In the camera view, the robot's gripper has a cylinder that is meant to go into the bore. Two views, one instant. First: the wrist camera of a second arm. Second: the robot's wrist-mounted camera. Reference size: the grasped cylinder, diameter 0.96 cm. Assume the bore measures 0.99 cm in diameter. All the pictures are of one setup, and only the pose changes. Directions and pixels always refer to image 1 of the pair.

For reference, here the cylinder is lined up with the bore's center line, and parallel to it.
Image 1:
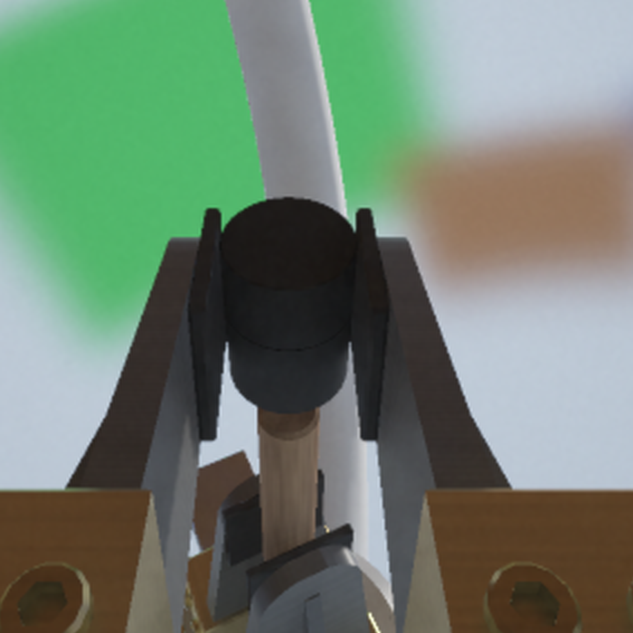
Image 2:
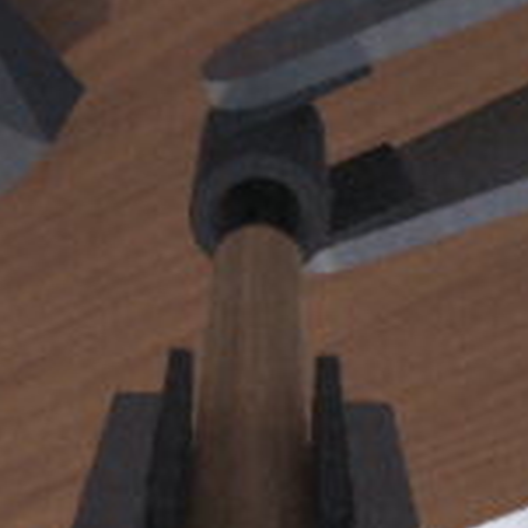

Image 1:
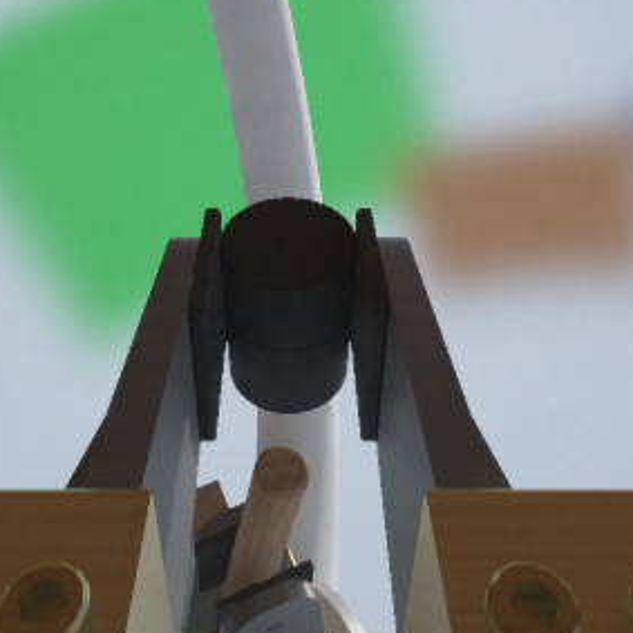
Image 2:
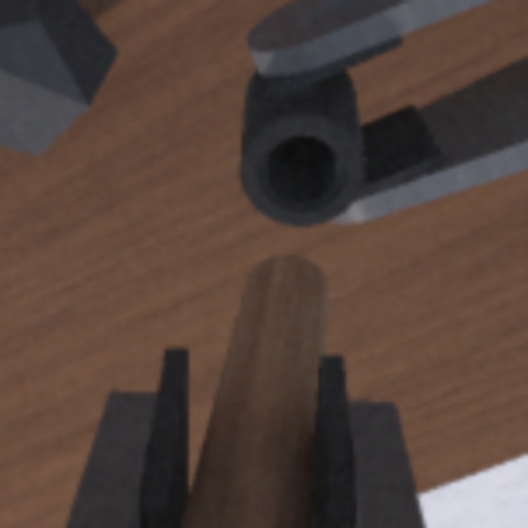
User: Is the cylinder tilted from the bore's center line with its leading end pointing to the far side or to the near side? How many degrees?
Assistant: 0.8° to the near side
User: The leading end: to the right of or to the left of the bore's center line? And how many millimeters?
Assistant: 1.0 mm left
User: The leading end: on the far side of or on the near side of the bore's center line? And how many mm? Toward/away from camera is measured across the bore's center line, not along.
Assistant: 1.7 mm to the far side
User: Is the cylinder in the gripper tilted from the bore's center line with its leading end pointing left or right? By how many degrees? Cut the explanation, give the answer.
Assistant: 9.4° right
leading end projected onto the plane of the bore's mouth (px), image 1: [281, 354]

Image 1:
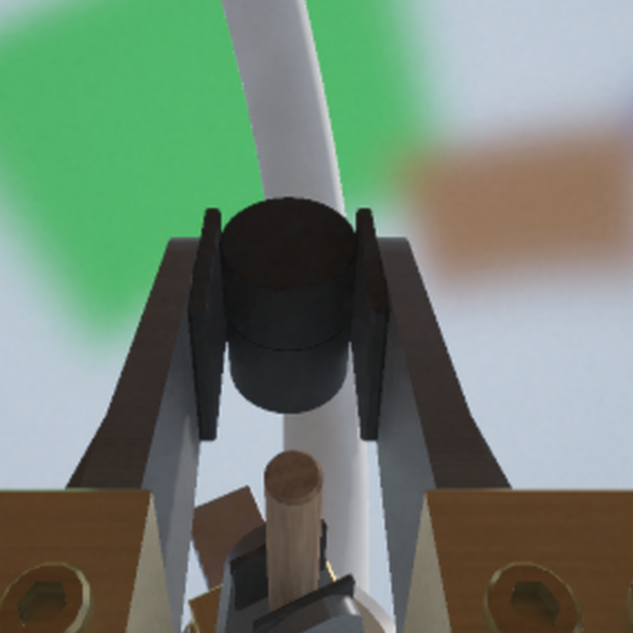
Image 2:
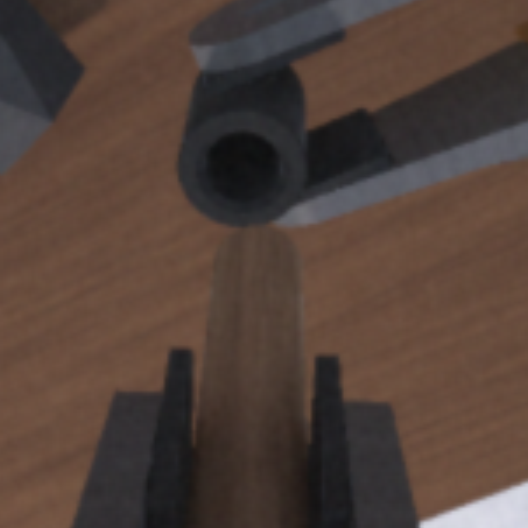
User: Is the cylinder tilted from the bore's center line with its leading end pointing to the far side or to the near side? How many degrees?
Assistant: 0.2° to the far side
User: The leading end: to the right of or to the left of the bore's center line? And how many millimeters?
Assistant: 0.8 mm right
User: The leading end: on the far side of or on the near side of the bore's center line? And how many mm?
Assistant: 2.4 mm to the near side
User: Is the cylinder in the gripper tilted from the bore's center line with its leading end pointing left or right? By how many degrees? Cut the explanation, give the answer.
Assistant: 0.1° left
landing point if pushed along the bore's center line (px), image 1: [294, 378]

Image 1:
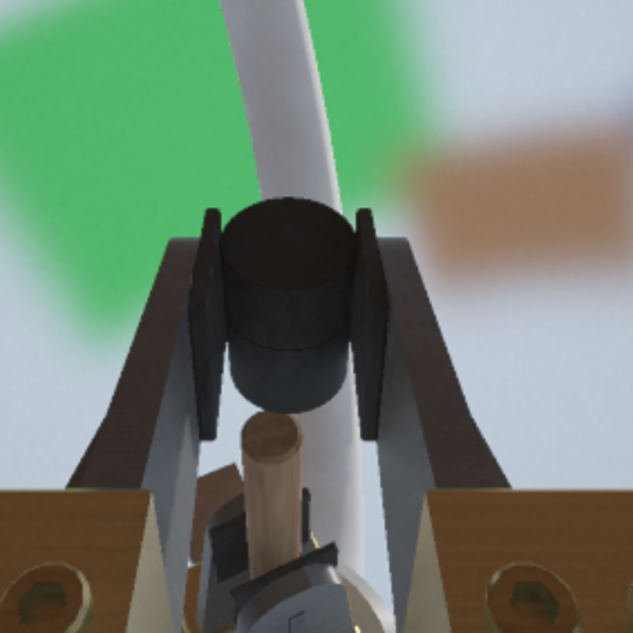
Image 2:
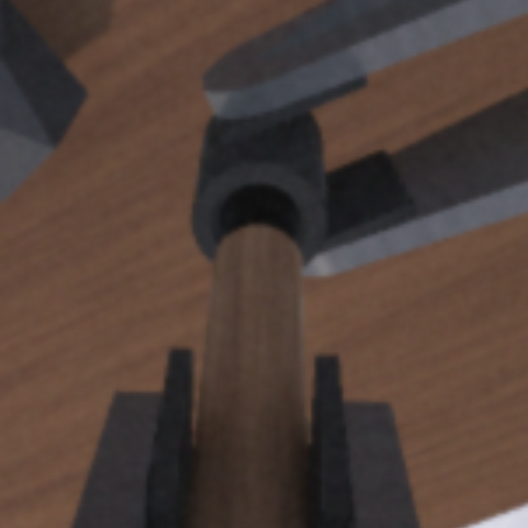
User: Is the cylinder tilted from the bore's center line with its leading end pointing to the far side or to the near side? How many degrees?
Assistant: 0.0°
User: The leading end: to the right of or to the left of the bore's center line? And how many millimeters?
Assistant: 2.7 mm left
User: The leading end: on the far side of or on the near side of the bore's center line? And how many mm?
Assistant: 1.1 mm to the near side
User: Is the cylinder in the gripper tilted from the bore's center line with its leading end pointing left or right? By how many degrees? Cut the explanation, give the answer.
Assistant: 0.0°
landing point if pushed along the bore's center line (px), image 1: [269, 371]

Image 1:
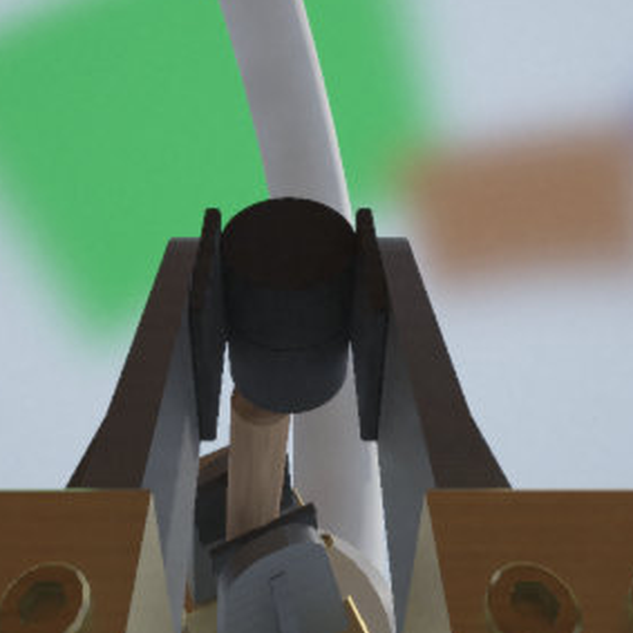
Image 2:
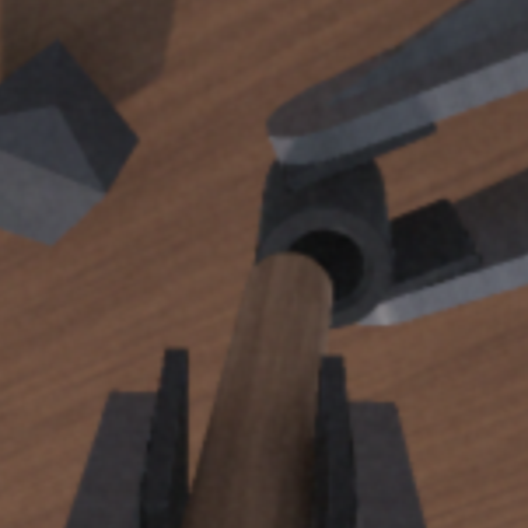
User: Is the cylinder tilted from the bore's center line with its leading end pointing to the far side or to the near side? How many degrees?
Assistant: 1.2° to the near side
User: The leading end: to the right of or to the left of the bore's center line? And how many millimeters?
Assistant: 4.0 mm left
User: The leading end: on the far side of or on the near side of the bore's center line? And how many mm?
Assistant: 2.7 mm to the far side
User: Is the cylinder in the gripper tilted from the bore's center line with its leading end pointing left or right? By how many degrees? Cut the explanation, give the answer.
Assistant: 4.1° right
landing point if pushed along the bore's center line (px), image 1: [260, 350]

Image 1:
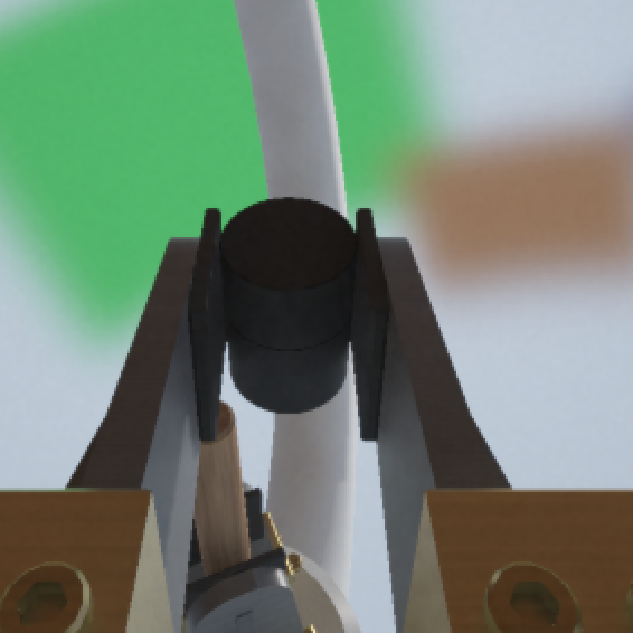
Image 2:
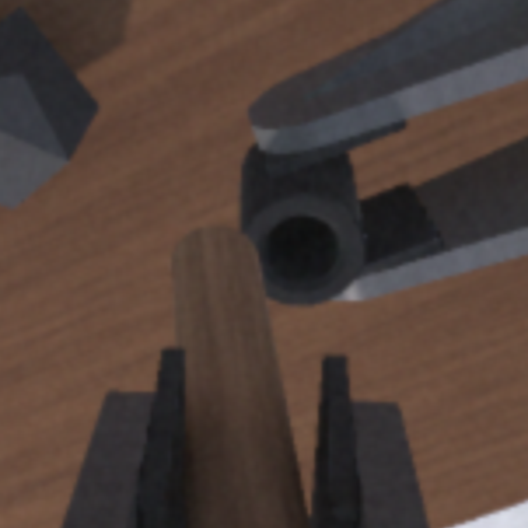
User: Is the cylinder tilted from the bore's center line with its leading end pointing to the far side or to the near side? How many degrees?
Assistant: 5.1° to the far side
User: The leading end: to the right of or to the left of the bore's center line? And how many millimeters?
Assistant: 13.1 mm left
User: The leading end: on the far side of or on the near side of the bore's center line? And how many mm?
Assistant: 7.6 mm to the far side
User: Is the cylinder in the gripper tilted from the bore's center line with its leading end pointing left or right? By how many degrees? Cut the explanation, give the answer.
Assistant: 1.4° left
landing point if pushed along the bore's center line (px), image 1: [196, 330]
